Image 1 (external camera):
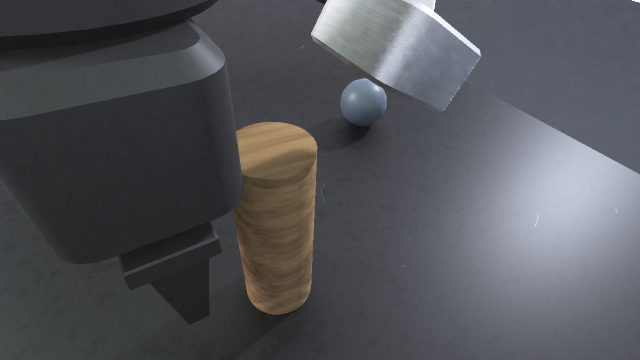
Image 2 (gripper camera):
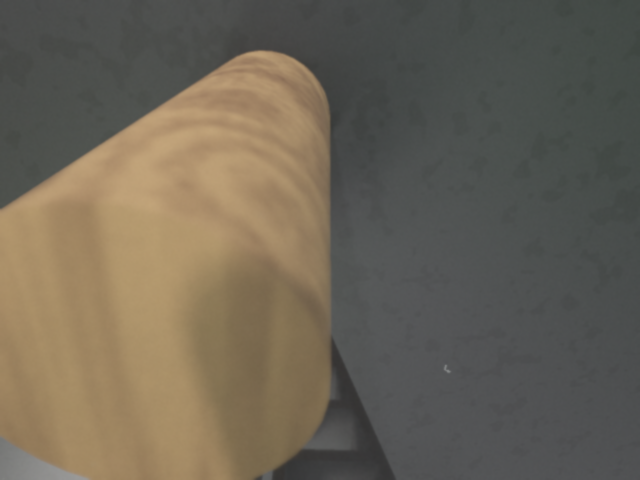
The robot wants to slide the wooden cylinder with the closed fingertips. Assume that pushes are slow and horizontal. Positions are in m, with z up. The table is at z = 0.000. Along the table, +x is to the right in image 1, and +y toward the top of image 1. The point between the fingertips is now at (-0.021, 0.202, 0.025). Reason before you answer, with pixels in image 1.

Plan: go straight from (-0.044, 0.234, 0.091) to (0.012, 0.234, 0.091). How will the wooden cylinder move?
Center of mass: (275, 228)
Path: (128, 158) to (265, 162)
The push is 0.091 m up, and the edge of the base is 0.019 m past the center of mass.
Tipping takes table friction over about 0.2, and most tables have more.
Answer: It starts to tip over.
